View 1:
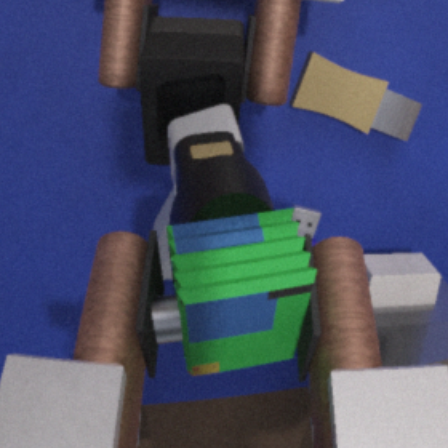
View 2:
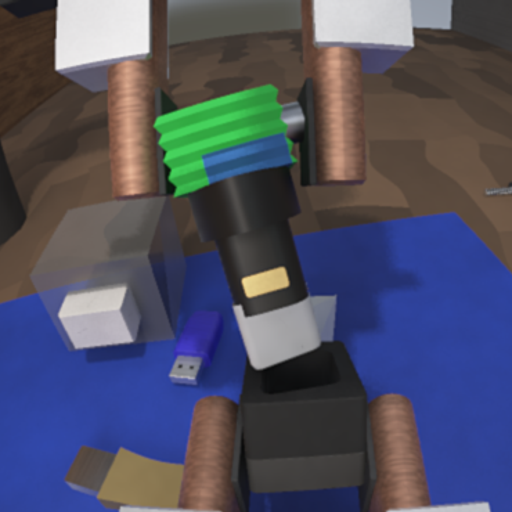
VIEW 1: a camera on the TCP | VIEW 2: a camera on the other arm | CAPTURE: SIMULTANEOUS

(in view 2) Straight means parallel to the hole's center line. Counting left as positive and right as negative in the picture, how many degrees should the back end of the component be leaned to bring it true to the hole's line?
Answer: -13°
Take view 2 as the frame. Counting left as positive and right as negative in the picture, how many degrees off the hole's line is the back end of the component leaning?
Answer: 13°
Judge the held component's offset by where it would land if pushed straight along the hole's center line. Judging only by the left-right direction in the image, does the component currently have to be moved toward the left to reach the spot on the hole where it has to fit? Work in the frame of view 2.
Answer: No
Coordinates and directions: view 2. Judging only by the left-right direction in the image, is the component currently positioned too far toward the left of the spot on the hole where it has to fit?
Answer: Yes
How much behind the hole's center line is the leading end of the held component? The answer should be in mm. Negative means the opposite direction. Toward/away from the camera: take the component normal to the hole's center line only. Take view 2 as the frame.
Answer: 6.4
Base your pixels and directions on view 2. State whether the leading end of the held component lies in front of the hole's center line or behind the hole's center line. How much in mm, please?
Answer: Behind, 6.4 mm
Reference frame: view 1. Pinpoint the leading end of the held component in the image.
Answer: [199, 145]
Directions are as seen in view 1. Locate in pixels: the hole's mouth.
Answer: [190, 117]
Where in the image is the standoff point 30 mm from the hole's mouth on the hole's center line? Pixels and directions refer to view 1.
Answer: [180, 193]
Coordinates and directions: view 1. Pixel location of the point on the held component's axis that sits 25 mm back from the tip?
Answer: [215, 210]
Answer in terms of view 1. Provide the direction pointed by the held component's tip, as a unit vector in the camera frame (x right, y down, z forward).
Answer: [-0.21, -0.69, 0.69]
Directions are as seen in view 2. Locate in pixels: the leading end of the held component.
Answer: [285, 343]
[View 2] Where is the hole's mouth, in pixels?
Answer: [299, 367]
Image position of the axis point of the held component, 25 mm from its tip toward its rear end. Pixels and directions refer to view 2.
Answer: [258, 251]
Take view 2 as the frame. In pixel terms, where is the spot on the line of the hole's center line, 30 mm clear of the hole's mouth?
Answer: [294, 247]
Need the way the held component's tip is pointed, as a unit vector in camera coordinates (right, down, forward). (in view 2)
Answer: [0.26, 0.91, 0.31]
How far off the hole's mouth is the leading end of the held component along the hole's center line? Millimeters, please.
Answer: 4.4 mm
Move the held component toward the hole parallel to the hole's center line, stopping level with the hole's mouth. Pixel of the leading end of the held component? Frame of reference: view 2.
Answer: [286, 358]
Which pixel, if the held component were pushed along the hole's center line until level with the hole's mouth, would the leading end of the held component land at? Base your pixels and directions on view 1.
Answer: [200, 135]
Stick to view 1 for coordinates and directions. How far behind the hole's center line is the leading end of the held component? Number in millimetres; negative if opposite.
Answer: 6.2
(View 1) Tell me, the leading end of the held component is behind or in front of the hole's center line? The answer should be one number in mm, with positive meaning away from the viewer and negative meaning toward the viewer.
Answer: 6.2
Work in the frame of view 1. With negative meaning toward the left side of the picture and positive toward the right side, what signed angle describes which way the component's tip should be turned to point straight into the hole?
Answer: +13°
